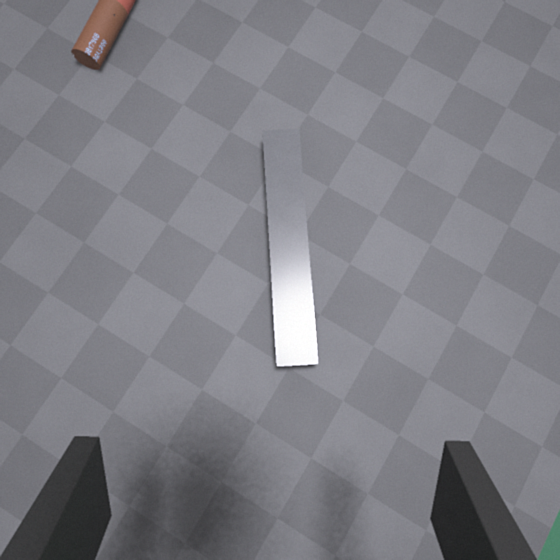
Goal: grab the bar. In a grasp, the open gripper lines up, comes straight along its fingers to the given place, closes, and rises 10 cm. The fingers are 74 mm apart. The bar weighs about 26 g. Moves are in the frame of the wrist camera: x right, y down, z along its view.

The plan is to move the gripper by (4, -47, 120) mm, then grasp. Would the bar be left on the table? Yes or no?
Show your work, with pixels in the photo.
Open fingertips: (205, 274) and (364, 277)
Their height above the table: 21 mm
Way in: clear.
Between the pads: nothing. They close 3 mm short of it.
Answer: Yes

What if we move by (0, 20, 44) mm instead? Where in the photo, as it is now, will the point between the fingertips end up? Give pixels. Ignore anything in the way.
(274, 485)

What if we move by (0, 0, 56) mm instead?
(274, 412)
